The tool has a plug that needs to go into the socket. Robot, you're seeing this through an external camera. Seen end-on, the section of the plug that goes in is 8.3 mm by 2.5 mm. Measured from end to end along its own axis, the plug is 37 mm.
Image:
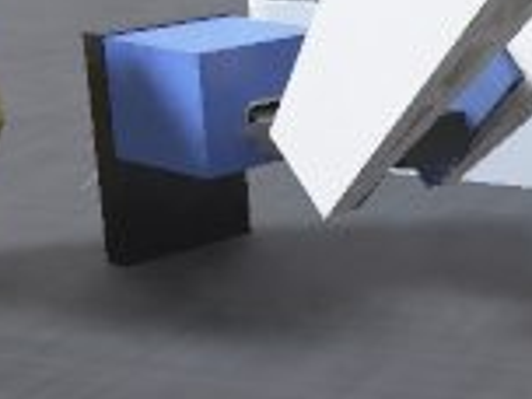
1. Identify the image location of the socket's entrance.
[269, 112]
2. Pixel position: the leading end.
[258, 128]
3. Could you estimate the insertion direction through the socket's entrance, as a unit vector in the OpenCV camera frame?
[-0.75, -0.23, 0.62]
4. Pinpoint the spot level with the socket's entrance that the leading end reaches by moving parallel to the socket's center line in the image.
[257, 128]
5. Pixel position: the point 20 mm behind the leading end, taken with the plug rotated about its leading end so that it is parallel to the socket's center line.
[349, 147]
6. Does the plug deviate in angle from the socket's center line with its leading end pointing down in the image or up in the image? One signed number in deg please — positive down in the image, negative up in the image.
+5
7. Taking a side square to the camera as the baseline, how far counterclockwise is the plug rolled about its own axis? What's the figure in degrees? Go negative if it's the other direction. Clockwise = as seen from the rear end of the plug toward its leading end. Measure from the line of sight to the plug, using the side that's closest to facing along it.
+13
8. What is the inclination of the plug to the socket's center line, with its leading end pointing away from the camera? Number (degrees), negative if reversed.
+1
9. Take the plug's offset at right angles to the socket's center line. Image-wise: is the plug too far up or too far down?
Too far down
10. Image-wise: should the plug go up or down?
Up
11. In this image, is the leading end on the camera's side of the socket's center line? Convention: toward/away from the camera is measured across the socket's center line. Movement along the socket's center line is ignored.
Yes
